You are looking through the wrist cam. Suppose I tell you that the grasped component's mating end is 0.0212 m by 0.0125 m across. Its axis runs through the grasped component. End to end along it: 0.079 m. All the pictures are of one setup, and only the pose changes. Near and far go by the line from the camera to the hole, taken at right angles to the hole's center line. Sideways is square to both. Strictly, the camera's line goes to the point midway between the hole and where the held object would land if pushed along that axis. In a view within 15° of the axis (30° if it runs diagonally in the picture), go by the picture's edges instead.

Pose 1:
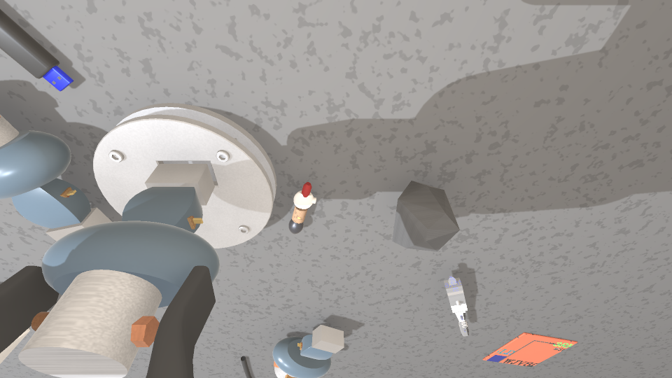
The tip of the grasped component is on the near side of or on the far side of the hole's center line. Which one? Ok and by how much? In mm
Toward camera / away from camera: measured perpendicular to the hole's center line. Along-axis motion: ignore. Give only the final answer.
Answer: 0.0 mm

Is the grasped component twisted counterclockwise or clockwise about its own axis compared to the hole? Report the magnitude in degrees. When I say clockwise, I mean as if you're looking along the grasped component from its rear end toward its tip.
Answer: 0°

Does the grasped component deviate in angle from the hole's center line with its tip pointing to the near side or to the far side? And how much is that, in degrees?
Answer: 0°

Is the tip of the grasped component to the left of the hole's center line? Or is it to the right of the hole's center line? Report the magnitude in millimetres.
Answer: 0.0 mm
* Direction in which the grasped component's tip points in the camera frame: [0.00, -0.65, 0.76]
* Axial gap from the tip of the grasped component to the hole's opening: 0.1 mm

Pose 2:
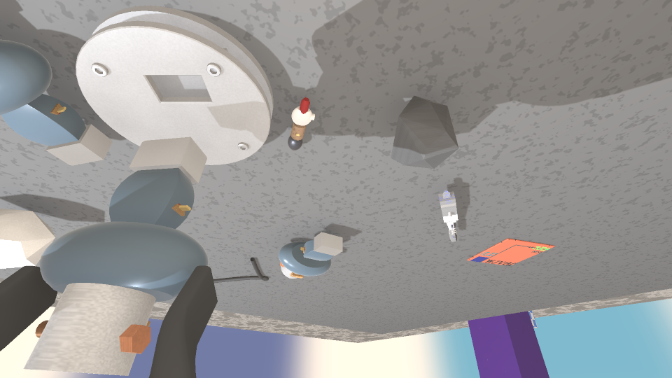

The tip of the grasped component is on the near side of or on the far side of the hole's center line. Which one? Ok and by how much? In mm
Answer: Far side, 7.2 mm

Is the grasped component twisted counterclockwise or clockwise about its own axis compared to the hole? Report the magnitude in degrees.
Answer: Counterclockwise, 10°

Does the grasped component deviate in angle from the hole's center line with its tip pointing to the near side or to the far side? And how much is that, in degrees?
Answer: Near side, 2°

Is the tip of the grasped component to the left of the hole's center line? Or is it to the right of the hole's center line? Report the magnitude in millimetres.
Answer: Right, 6.6 mm
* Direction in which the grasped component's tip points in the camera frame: [0.05, -0.84, 0.54]
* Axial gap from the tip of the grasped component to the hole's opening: 24.3 mm

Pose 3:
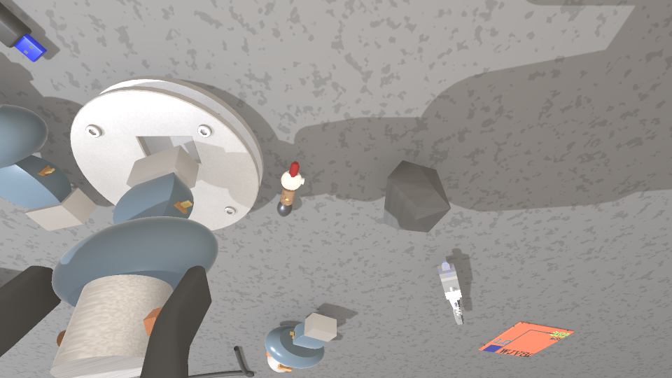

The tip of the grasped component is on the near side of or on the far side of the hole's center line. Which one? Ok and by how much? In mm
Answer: Far side, 2.1 mm

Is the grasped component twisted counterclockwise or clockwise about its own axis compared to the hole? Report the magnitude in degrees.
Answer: Counterclockwise, 17°

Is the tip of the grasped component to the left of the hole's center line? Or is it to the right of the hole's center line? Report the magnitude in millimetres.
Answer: Right, 1.9 mm
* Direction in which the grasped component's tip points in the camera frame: [-0.15, -0.74, 0.65]
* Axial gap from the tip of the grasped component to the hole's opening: 4.0 mm
